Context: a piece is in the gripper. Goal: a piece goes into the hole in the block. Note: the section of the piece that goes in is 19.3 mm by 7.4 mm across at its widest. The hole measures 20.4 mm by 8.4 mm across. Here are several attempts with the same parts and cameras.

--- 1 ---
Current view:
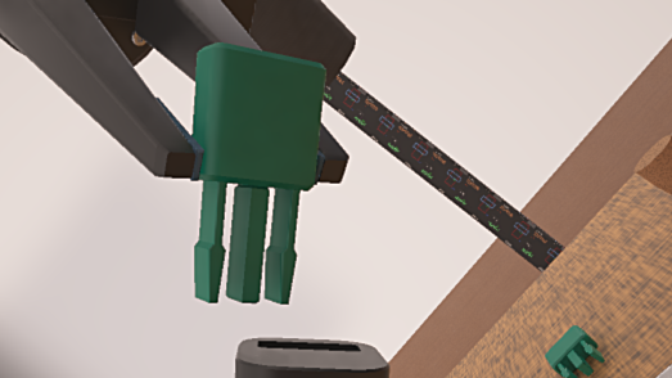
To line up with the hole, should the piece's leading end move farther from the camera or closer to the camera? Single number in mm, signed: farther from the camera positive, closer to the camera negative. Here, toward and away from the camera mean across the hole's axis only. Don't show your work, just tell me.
1
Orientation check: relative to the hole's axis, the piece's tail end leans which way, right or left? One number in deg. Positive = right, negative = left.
3
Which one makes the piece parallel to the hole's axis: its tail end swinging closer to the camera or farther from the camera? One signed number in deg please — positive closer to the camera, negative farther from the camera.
-1
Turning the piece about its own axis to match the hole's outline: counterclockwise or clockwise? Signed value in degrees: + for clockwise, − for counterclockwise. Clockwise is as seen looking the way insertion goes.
29
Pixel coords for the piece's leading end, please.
(242, 301)
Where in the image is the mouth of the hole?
(308, 345)
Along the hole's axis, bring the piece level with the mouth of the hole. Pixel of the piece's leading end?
(240, 343)
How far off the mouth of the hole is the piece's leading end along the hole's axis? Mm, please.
8 mm

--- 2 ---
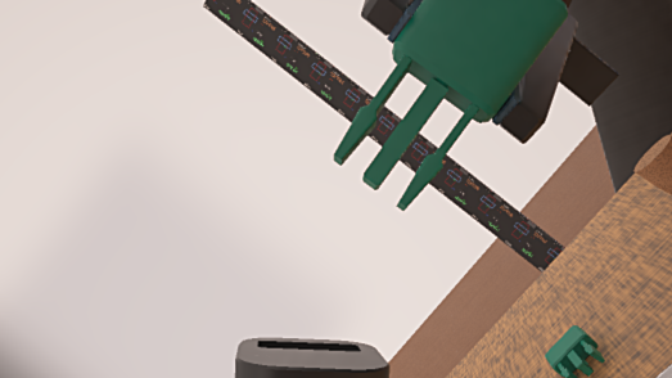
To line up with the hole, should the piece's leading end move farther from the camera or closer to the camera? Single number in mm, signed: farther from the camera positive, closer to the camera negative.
-5
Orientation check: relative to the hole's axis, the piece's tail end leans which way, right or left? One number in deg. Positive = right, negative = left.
33
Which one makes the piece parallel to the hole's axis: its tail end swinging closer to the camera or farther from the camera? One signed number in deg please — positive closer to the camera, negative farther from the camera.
5
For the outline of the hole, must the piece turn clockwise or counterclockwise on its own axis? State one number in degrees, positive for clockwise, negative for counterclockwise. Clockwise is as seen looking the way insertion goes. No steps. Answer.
-7
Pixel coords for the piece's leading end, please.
(369, 183)
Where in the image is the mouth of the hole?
(308, 345)
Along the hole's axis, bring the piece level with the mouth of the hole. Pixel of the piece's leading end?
(358, 344)
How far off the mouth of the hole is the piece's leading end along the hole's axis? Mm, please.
32 mm

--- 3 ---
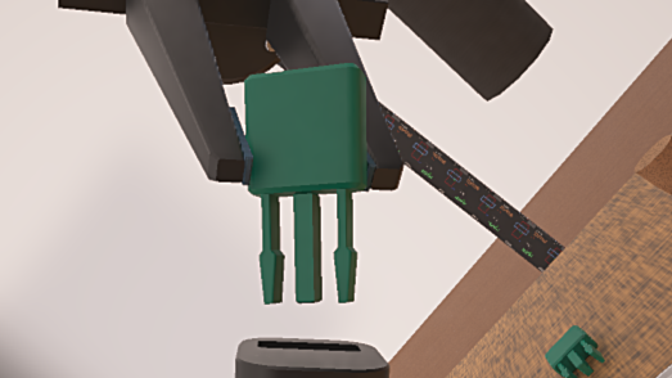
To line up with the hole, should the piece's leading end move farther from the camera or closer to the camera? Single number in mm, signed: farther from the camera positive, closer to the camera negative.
-6
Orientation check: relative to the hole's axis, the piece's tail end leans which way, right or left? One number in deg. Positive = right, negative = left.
-4
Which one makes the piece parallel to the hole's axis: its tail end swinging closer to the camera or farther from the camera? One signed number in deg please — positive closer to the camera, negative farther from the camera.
4
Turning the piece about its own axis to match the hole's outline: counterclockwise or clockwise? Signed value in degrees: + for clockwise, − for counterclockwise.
-18
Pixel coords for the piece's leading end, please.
(309, 302)
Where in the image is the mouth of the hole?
(308, 345)
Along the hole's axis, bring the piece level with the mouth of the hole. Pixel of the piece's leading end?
(307, 340)
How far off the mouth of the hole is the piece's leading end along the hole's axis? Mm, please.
8 mm

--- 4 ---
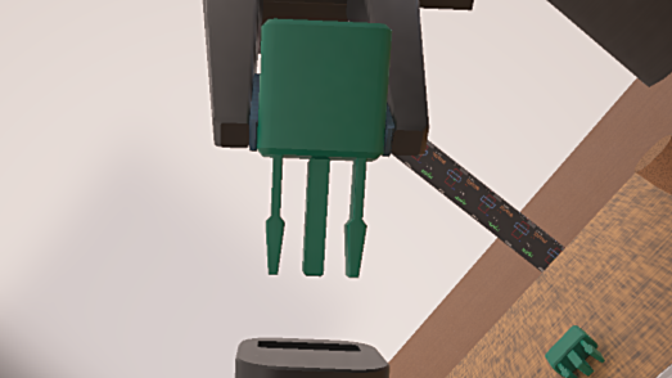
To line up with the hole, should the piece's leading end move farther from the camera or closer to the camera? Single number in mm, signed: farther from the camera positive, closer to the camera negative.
0
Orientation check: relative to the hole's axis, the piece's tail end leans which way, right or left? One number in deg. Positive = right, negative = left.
0
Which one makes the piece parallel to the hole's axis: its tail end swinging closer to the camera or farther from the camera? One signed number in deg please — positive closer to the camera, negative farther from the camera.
0
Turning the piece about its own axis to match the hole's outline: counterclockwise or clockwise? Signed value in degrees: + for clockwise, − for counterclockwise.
0
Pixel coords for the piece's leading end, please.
(312, 275)
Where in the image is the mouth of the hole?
(308, 345)
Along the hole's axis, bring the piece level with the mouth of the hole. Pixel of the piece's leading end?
(308, 345)
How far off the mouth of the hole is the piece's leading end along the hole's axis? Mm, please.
14 mm

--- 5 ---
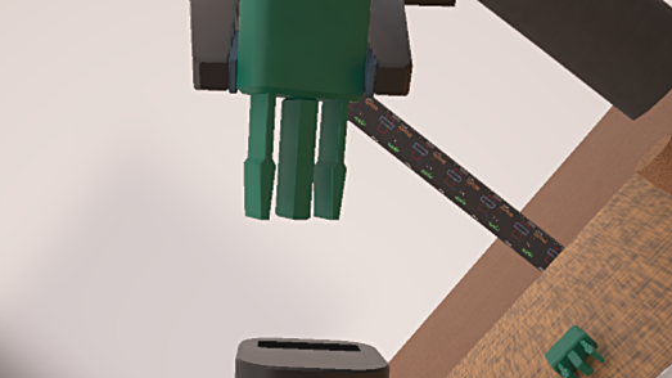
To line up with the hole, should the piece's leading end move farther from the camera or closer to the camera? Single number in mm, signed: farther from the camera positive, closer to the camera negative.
-2
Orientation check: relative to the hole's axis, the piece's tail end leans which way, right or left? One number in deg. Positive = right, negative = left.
1
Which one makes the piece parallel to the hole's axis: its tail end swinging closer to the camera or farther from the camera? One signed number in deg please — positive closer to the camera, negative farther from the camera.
-5
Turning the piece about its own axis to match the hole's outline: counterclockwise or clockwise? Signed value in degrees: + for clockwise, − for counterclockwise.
27
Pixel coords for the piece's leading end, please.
(292, 218)
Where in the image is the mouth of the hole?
(308, 345)
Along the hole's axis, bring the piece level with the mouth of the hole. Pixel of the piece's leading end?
(286, 343)
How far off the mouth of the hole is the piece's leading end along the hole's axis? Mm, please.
25 mm

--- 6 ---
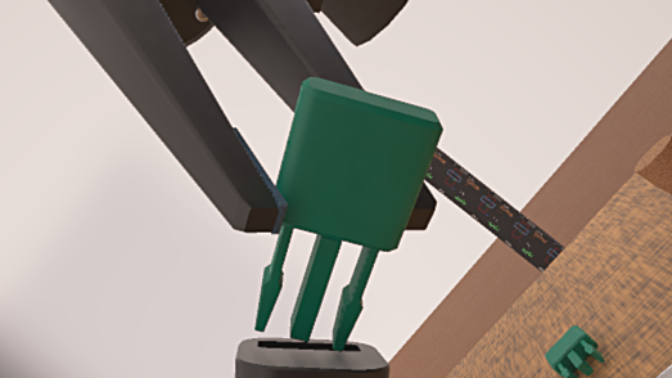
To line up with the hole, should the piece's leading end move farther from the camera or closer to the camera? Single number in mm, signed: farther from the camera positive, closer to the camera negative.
3
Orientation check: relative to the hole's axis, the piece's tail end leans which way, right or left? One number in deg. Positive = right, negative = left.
13
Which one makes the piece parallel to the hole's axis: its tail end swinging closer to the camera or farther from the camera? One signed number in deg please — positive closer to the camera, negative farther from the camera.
-22
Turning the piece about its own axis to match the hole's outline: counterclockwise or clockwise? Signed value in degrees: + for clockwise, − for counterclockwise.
0
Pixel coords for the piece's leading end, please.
(298, 331)
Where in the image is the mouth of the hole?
(308, 345)
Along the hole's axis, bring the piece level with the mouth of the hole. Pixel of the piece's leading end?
(298, 348)
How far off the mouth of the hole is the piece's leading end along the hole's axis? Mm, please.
3 mm

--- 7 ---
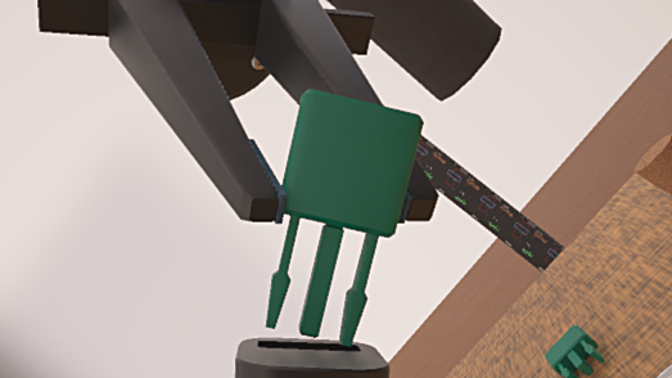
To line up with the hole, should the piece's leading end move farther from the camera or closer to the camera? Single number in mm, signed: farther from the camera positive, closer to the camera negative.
-2
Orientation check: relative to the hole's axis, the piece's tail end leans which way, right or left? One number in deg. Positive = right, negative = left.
10
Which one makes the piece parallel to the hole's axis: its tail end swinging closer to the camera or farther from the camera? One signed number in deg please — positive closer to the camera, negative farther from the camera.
1
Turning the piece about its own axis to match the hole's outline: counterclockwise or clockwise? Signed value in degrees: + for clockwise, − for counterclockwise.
-1
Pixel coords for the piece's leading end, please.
(307, 334)
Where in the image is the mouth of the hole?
(308, 345)
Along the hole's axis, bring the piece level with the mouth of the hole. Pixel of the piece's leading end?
(307, 343)
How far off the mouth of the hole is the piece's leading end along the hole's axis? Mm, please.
2 mm

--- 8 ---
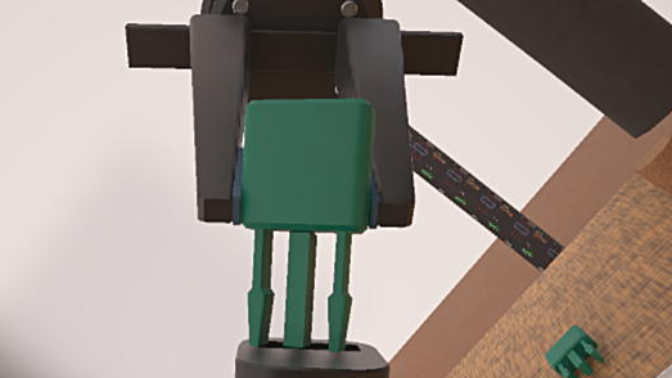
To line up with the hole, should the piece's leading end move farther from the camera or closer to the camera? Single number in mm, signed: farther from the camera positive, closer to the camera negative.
5
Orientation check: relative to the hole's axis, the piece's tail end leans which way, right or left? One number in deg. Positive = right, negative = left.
0
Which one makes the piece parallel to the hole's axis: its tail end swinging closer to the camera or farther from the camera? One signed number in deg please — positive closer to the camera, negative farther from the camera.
4
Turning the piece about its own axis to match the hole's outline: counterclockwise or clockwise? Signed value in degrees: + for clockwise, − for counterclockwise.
-16
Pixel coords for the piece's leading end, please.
(297, 347)
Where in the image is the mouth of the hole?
(308, 345)
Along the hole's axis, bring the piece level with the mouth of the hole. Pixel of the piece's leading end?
(297, 349)
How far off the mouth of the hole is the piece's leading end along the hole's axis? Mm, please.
1 mm
